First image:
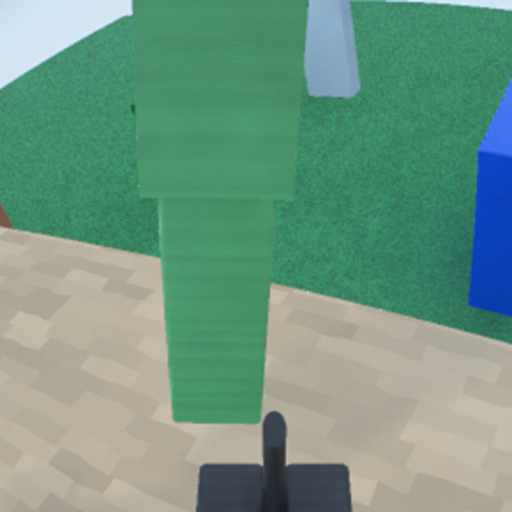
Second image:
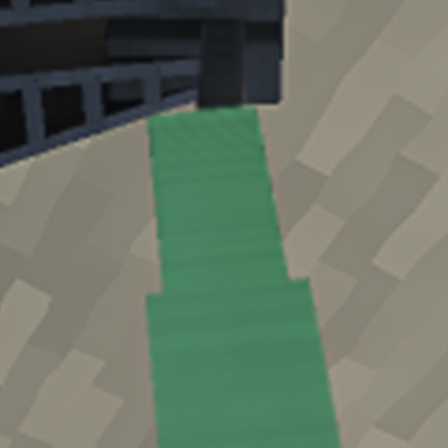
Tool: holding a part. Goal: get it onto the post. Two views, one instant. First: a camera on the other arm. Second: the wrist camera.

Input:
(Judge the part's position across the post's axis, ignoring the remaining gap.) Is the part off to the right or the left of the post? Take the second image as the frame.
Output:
It's off to the left.

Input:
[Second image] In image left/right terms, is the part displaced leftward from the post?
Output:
Yes

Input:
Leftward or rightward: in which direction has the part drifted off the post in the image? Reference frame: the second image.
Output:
Leftward

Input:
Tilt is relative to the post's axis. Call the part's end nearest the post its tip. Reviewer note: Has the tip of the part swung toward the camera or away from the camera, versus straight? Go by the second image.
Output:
The tip has swung 3° toward the camera.

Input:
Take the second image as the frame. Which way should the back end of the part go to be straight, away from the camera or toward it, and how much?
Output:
Toward the camera, 3 degrees.

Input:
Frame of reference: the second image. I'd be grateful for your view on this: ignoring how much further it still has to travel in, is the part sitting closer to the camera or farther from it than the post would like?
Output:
closer

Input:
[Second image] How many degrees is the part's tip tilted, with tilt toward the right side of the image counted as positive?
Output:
-7°

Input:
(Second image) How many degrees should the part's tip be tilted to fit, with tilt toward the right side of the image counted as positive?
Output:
7°

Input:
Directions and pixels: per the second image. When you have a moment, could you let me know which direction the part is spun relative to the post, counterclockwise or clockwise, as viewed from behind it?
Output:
Counterclockwise
